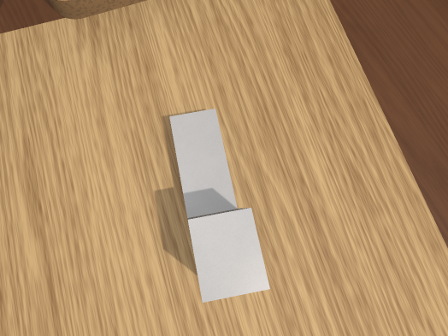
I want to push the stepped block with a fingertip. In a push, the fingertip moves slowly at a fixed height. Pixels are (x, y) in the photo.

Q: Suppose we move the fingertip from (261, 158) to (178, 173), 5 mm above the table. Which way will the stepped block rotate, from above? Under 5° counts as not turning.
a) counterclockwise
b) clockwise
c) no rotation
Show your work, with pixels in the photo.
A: In the photo, it goes mostly left.
The center of mass is at (213, 214).
The push's line passes above the center of mass.
Pushing left, above the center of mass, turns it counterclockwise.
Answer: a
